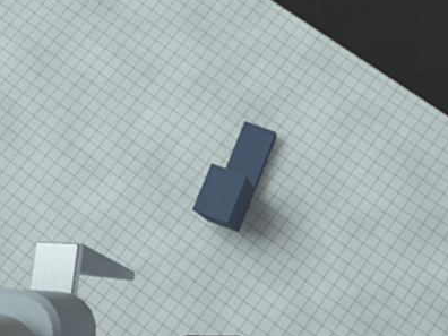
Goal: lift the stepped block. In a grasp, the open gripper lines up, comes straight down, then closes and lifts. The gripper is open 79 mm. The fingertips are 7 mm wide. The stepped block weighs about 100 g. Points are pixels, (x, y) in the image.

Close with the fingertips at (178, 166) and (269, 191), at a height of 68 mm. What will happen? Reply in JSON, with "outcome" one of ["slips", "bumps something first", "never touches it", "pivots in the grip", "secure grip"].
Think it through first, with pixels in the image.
Way in: clear.
Between the pads: nothing. They close 3 mm short of it.
Answer: {"outcome": "never touches it"}
